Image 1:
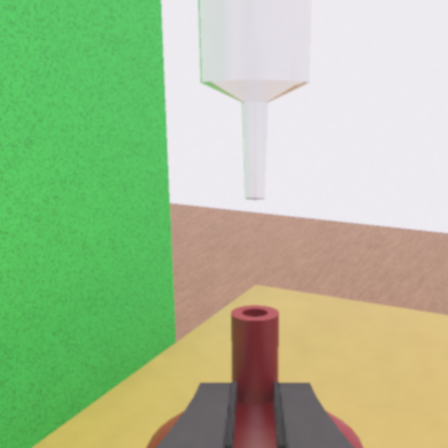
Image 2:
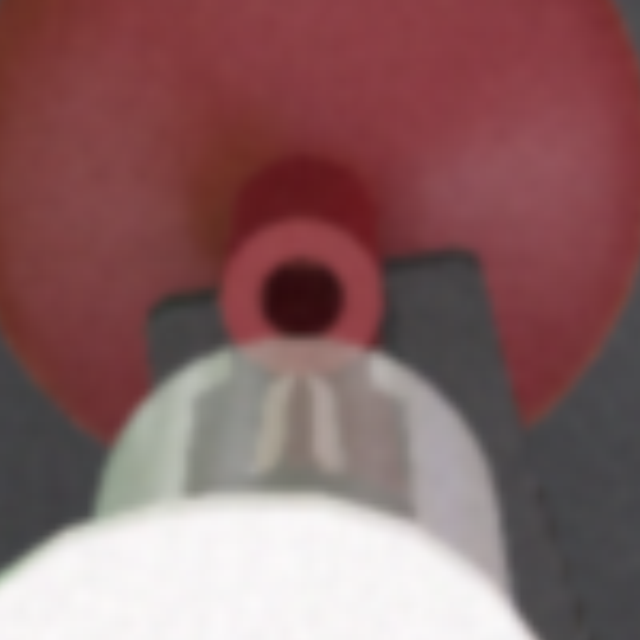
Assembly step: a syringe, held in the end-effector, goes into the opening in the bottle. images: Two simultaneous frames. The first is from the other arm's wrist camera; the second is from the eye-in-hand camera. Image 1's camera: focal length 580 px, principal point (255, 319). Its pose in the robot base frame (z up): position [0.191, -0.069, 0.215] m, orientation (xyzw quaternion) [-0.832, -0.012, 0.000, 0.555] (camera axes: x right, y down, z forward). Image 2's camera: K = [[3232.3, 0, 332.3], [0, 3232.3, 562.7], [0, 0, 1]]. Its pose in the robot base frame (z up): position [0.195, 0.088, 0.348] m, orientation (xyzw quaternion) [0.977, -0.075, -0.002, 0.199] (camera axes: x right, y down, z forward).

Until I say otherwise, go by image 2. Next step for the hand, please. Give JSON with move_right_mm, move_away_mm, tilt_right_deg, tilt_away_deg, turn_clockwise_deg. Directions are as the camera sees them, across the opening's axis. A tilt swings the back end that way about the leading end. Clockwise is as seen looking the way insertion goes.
{"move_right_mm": 0.0, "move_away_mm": 0.0, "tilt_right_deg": 0, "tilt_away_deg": 0, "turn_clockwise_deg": 0}

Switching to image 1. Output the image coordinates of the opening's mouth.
(255, 312)

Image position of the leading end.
(255, 198)

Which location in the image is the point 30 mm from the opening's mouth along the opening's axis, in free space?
(255, 144)

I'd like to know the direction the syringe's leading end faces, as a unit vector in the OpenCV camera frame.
[0.00, 0.94, 0.33]

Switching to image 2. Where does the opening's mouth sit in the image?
(302, 299)

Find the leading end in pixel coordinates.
(299, 408)

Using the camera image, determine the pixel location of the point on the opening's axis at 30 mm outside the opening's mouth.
(298, 464)

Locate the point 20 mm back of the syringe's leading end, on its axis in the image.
(296, 540)

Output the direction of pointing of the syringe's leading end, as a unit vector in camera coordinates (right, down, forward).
[0.00, -0.34, 0.94]

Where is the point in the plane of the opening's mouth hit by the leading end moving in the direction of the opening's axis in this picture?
(302, 298)

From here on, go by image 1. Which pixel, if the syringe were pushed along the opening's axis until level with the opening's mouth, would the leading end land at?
(255, 312)
